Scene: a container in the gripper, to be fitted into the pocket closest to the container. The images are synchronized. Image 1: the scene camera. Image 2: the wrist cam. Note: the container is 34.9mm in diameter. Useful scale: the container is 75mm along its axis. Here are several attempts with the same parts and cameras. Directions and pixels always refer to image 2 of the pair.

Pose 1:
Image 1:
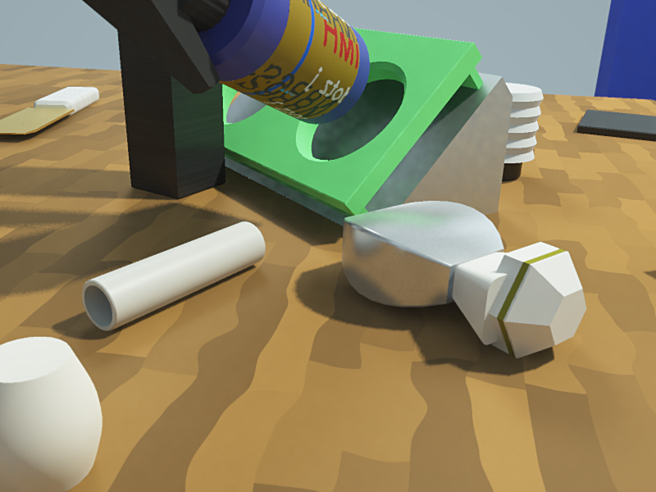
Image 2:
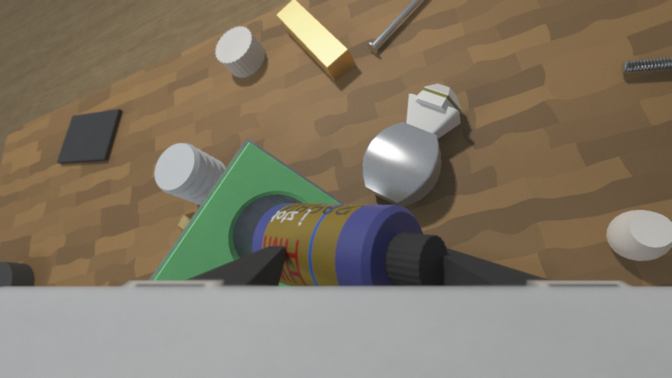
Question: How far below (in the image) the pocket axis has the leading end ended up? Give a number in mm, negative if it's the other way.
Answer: -2.1

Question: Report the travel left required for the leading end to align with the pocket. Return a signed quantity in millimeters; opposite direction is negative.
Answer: 1.2

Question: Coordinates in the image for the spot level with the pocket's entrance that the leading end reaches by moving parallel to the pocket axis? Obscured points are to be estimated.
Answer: (279, 232)

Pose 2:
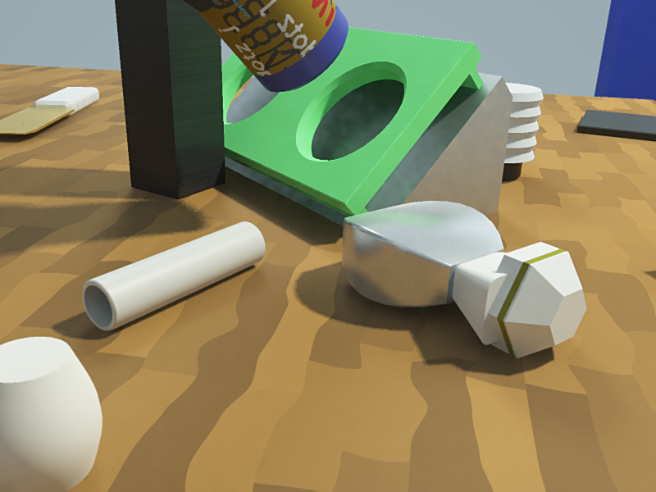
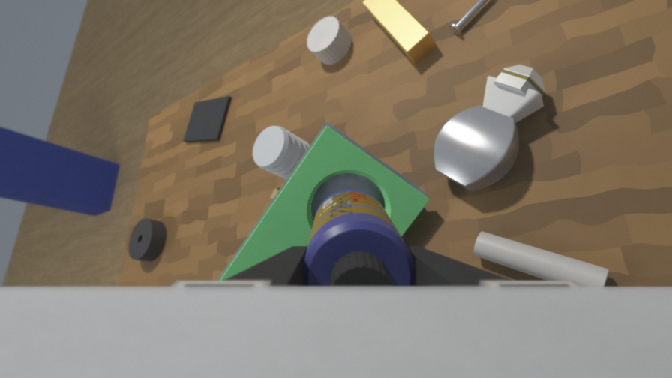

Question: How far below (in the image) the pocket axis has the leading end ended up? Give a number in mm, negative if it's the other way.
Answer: 0.0

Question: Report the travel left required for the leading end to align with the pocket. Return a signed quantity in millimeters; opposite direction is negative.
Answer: 0.0

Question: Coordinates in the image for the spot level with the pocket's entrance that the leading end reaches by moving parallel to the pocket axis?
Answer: (348, 211)

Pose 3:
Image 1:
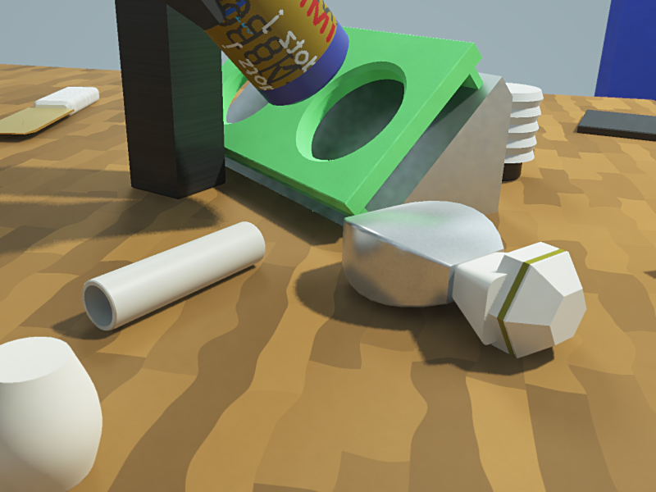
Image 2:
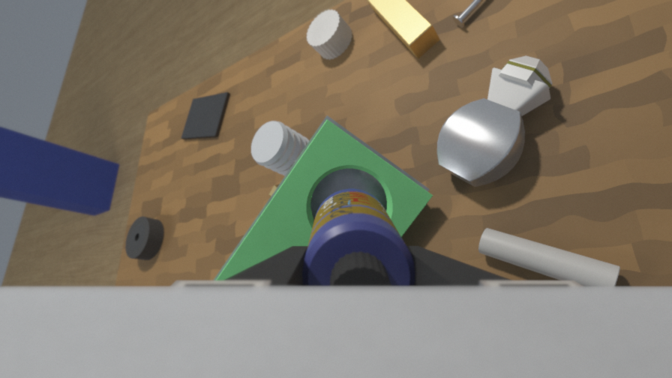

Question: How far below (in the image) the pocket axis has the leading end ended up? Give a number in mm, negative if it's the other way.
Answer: 3.0

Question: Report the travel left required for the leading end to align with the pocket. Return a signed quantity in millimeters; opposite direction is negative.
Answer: 0.0

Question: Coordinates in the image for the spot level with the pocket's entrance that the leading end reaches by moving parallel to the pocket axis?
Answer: (349, 213)

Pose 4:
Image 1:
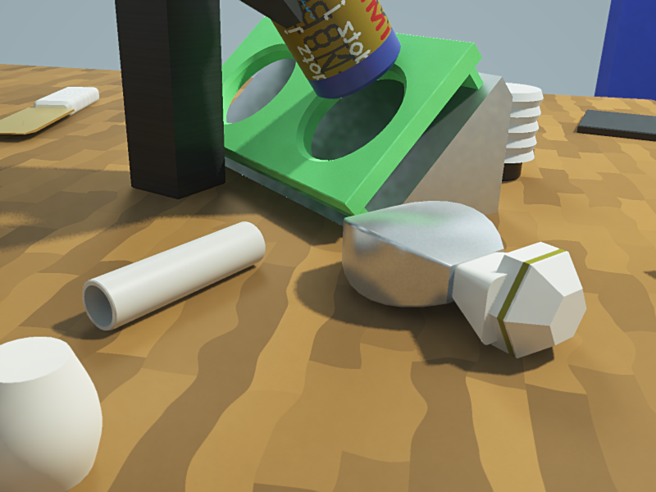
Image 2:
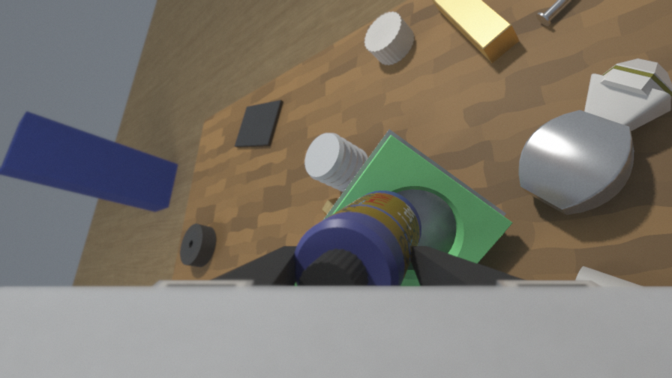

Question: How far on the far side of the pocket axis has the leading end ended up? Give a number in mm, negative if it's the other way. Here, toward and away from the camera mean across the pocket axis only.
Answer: -6.7

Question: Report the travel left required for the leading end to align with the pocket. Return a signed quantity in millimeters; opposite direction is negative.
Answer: -13.0

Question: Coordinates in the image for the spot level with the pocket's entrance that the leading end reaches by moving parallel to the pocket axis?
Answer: (384, 224)

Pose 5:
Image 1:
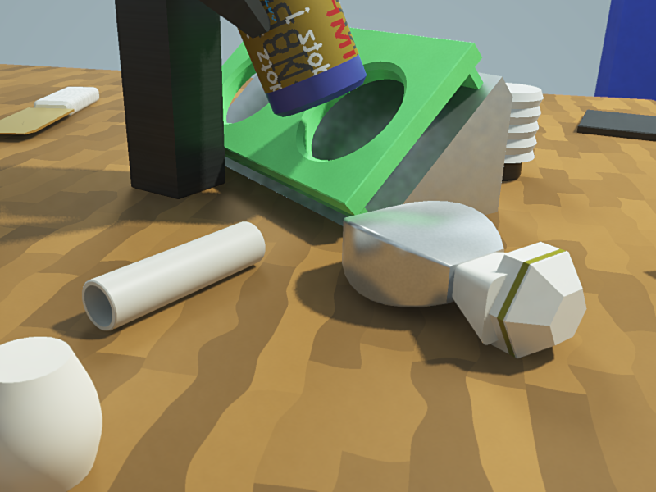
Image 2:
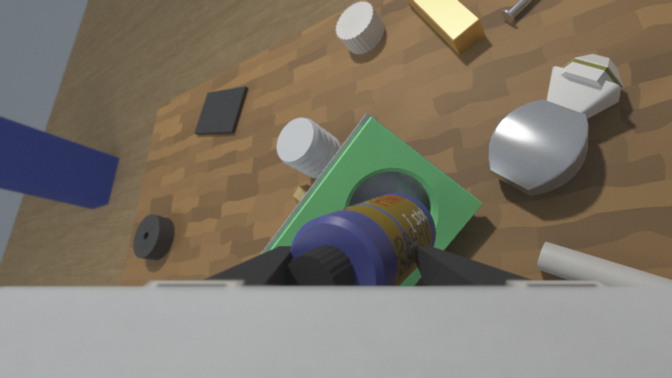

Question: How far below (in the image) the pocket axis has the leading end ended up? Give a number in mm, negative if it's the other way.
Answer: 4.6

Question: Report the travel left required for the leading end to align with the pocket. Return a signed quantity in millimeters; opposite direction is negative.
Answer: 2.4

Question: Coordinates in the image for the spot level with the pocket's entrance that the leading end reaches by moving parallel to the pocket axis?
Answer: (395, 223)

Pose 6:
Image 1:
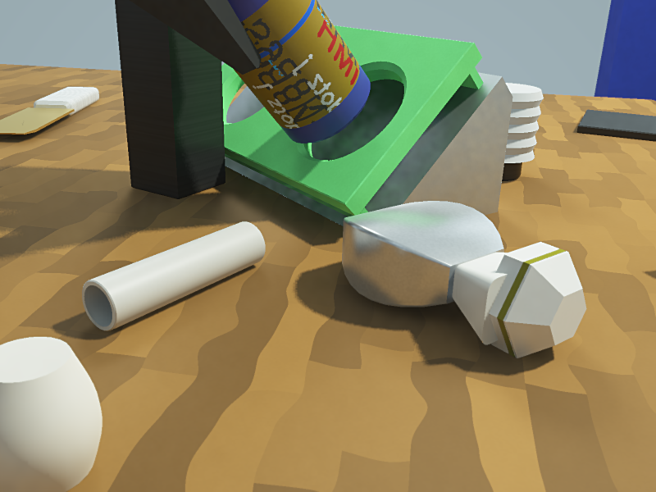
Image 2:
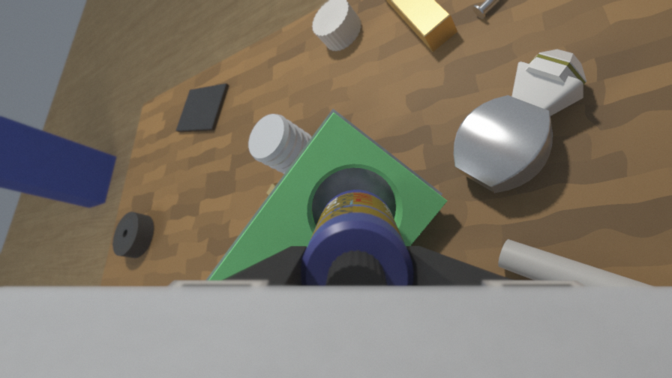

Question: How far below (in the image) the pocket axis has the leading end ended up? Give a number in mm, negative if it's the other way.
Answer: 5.8

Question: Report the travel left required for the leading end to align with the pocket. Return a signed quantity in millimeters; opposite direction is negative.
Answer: 0.8

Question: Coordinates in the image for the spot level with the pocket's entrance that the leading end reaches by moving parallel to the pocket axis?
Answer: (356, 223)
